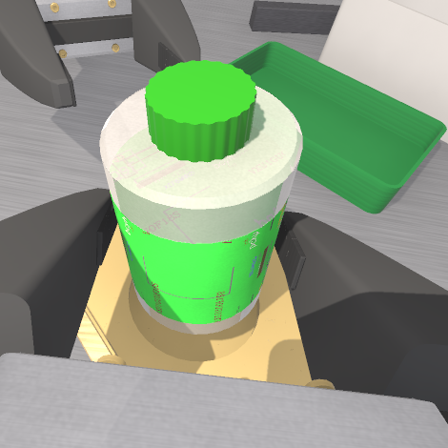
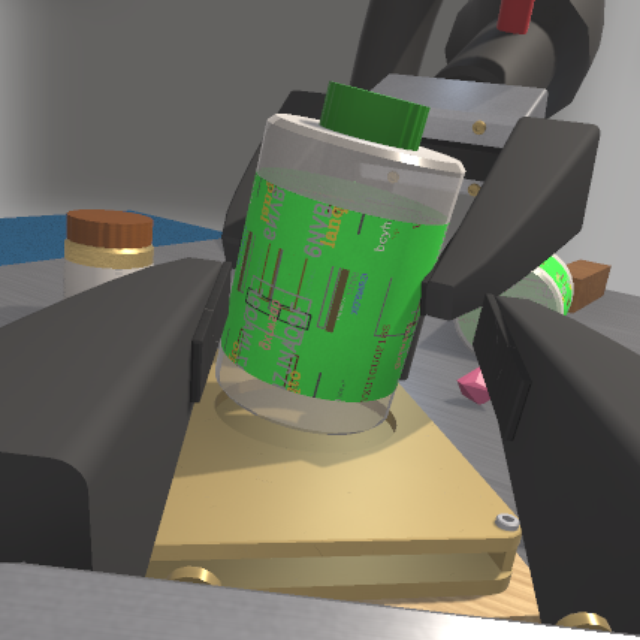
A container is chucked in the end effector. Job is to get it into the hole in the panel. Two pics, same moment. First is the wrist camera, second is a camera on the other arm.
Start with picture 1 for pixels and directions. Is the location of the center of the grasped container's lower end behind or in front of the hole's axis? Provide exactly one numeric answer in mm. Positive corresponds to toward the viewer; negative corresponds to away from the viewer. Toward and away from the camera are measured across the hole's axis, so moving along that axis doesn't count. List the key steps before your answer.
Picture 1: lower end at (197, 276), hole at (194, 296)
Picture 2: lower end at (301, 392), hole at (305, 410)
Let g be the gap along the axis, d the offset away from picture 1's camera, and s the offset to the right in picture 1
s ≈ -1.3 mm
In picture 1 it looks 9.3 mm out along the axis: 0.49 g + 0.87 d + 0.01 s = 9.3
In picture 2 it looks 5.8 mm out along the axis: 0.92 g - 0.32 d + 0.22 s = 5.8
Solving: g = 8.6 mm, d = 5.8 mm
Final answer: -5.8
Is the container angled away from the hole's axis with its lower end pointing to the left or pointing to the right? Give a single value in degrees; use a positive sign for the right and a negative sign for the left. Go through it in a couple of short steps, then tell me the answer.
Lower end at (197, 276)
50 mm back along its center line: (198, 204)
If it were straight, that would be at (216, 205)
The difference has a component of 17.3 px to the left
At about 2.78 px/mm, that's 17.3 / 2.78 = 6.2 mm
Its upper end leans asin(6.2 / 50) = 7° that way, so its lower end points to the right
Final answer: 7
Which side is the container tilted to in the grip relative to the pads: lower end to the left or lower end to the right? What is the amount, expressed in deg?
Right, 7°
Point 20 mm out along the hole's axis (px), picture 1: (200, 274)
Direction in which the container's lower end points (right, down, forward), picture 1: [0.05, 0.58, 0.81]
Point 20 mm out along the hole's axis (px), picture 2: (313, 355)
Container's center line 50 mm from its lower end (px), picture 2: (339, 247)
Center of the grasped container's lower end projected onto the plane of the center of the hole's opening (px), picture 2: (298, 416)
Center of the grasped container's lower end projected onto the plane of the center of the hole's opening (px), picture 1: (194, 285)
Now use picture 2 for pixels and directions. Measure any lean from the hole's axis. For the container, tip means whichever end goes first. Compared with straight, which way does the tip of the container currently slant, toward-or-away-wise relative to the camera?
Away from the camera
